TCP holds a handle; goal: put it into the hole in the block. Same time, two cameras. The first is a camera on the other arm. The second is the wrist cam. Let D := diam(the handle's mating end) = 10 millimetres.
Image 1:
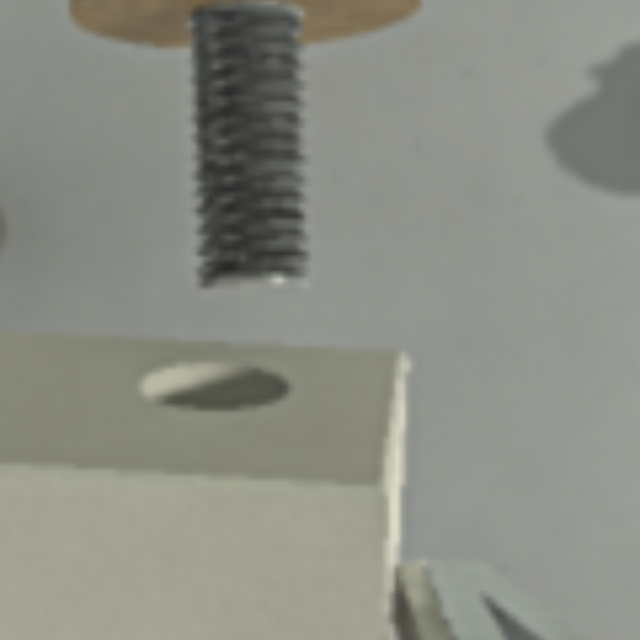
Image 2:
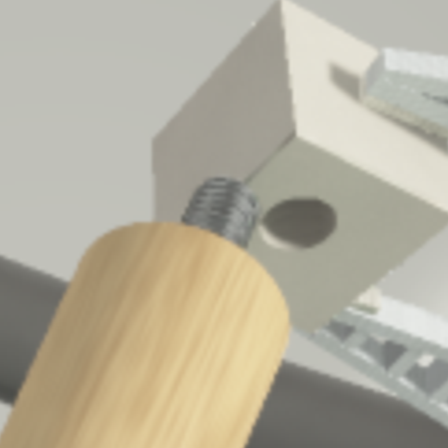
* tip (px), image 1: [253, 288]
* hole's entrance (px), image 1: [215, 386]
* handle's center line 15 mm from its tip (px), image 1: [248, 109]
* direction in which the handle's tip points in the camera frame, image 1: [0.03, 1.00, -0.04]
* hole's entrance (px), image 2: [298, 224]
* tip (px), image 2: [227, 202]
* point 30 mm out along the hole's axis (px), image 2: [317, 386]
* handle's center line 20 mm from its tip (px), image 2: [187, 294]
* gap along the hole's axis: 4 mm
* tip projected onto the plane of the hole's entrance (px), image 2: [226, 182]
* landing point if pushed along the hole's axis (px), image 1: [252, 333]

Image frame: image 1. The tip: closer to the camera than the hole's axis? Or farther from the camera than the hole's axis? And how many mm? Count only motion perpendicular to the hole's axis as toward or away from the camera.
14 mm farther

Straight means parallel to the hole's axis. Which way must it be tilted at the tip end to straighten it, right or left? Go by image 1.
left

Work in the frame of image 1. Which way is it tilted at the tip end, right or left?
right

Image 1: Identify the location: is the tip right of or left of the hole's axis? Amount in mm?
3 mm right

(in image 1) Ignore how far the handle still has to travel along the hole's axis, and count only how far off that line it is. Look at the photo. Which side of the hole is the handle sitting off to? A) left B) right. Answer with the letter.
B

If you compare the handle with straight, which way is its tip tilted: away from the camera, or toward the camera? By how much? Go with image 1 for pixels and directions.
Toward the camera, 20 degrees

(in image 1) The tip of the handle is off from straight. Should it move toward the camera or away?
away

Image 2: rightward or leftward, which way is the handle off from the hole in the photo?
leftward

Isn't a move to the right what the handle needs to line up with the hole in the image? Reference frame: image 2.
Yes

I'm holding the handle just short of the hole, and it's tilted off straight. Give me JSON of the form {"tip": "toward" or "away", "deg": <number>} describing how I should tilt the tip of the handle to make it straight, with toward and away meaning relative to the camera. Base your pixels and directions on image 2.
{"tip": "toward", "deg": 10}

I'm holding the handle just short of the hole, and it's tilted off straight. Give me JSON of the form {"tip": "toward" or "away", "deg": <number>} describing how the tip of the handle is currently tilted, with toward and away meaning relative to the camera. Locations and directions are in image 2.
{"tip": "away", "deg": 10}
